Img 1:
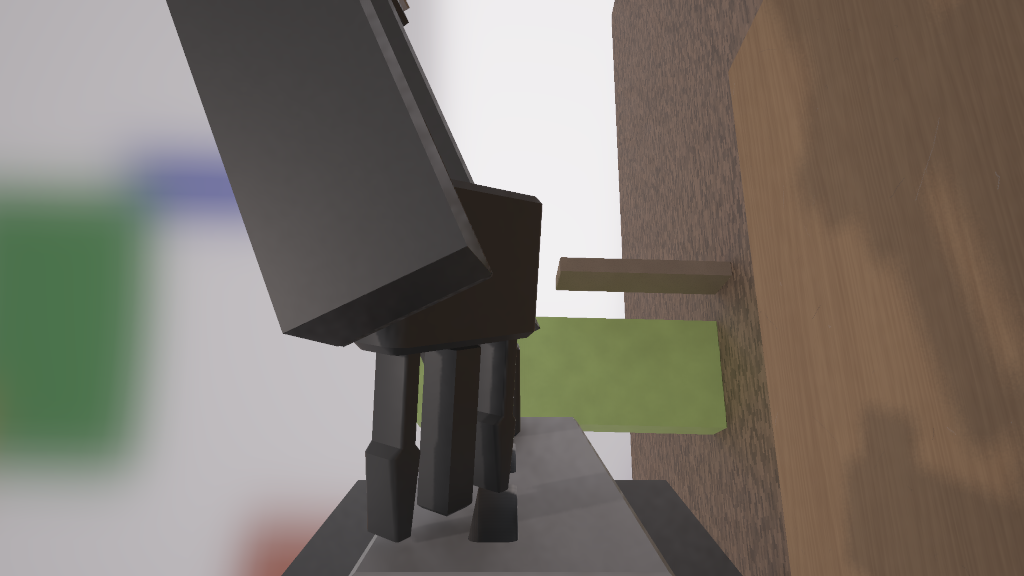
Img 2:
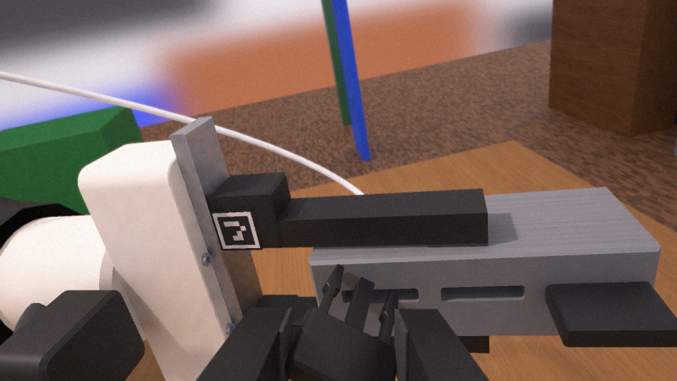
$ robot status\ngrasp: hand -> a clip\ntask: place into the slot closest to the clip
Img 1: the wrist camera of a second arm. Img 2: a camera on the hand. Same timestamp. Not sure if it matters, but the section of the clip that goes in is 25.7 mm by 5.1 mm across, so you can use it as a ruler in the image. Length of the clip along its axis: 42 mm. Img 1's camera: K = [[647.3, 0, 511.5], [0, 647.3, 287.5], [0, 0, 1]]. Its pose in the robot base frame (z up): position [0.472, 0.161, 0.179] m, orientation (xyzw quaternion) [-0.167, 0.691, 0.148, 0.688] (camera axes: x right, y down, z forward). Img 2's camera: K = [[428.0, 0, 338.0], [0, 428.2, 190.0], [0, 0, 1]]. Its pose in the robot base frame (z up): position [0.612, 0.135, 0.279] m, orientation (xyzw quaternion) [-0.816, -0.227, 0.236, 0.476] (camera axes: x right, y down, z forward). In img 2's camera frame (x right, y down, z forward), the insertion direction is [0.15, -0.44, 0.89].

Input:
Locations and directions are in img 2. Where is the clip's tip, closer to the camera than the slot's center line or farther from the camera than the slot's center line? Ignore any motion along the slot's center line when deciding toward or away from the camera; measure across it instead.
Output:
Closer

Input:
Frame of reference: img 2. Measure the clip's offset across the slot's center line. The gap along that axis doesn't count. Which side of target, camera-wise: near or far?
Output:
Near.

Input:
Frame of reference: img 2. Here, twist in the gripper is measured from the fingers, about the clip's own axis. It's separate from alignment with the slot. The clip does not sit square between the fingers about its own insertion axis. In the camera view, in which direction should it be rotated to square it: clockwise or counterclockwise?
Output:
Counterclockwise

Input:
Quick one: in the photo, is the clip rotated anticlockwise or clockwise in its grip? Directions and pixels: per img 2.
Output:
It's rotated clockwise in its grip.

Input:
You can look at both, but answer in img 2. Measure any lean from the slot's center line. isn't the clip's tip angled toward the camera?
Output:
yes

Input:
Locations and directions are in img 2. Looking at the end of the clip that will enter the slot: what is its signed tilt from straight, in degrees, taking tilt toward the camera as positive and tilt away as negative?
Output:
4.7°

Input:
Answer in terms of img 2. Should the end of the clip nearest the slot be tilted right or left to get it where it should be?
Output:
left

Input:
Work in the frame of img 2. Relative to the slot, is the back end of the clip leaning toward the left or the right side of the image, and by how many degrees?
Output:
Toward the left side, 4.9 degrees

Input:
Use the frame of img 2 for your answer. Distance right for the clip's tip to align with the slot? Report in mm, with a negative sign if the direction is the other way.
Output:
5.5

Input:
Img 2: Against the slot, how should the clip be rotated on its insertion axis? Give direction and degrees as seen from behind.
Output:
Anticlockwise 33.2°

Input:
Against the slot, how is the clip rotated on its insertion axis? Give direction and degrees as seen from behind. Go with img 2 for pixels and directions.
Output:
Clockwise 33.2°

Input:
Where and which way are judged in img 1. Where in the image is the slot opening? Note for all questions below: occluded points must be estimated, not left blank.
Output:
(495, 508)

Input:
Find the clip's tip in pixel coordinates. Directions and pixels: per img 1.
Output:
(444, 507)

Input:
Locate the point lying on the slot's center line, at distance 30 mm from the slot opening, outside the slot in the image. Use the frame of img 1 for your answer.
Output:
(496, 290)

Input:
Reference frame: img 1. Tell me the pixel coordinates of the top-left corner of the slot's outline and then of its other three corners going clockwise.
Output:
(479, 484), (516, 484), (518, 542), (467, 542)

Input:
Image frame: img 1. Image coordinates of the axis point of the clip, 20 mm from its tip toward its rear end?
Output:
(452, 356)

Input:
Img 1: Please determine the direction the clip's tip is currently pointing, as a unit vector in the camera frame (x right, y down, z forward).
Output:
[-0.06, 1.00, 0.05]

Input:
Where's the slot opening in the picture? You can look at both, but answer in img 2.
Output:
(379, 296)

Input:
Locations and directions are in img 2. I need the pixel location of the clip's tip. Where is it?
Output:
(365, 283)

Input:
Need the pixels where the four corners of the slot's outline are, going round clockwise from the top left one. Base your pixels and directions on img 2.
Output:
(340, 290), (417, 288), (419, 302), (343, 303)

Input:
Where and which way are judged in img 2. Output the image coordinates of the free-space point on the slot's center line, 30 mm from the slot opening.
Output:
(372, 365)

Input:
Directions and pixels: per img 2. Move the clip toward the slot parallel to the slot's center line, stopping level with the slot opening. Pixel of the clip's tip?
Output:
(365, 281)

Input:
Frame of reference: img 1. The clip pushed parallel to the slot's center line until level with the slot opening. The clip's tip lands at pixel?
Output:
(444, 518)

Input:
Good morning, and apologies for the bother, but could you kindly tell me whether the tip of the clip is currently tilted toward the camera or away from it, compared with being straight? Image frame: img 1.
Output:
Away

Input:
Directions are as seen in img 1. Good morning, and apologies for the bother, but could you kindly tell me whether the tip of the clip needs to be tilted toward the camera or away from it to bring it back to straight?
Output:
Toward
